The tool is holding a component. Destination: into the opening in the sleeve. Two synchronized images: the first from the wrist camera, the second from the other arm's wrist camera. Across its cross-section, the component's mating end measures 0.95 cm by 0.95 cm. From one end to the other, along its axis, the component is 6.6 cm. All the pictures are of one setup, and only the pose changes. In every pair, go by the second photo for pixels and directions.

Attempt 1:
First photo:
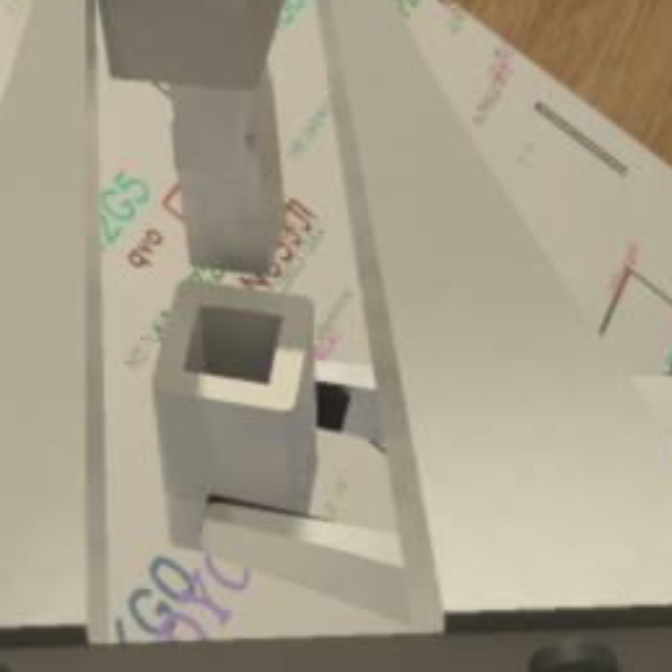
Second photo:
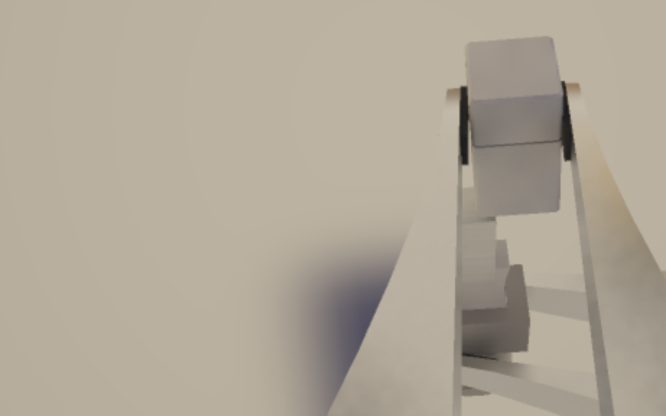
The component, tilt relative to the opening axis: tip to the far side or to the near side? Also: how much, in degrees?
3° to the near side
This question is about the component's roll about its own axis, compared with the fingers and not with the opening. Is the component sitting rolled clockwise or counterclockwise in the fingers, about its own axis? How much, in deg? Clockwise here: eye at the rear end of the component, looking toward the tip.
16° clockwise
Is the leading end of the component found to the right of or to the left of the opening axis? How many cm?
0.90 cm left
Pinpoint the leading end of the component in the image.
[471, 204]
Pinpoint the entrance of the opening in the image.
[514, 182]

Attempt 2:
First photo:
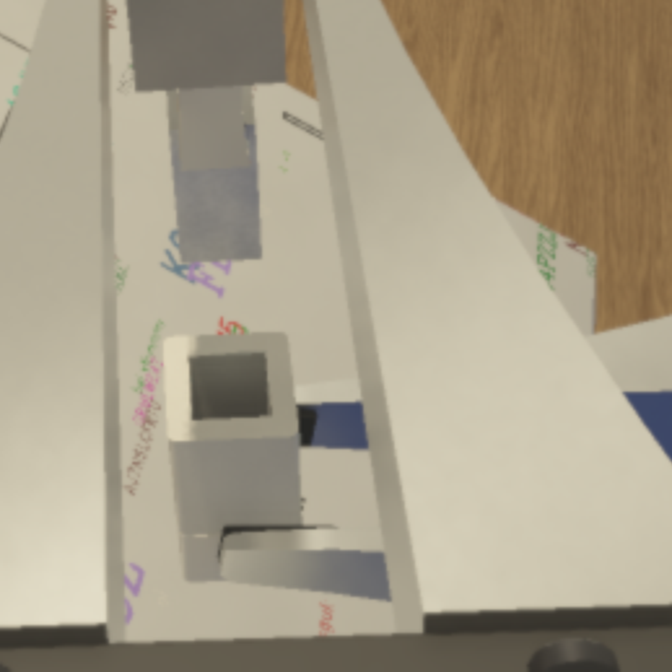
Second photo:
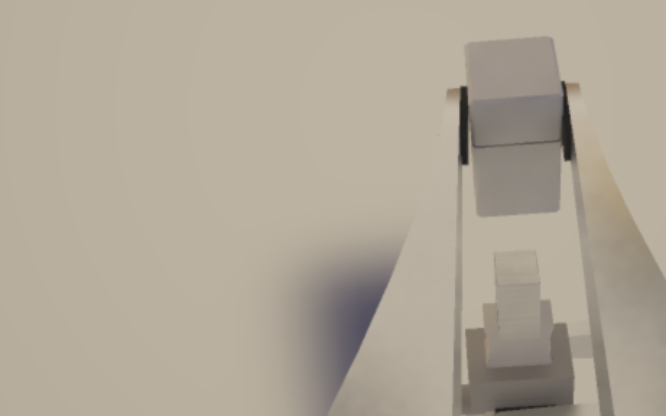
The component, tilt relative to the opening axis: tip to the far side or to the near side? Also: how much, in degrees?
0°
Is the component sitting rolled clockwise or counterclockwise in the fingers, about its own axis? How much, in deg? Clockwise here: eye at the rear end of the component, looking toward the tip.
0°
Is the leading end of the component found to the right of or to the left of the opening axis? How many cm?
0.00 cm
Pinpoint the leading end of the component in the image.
[516, 267]
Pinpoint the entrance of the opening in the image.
[514, 182]
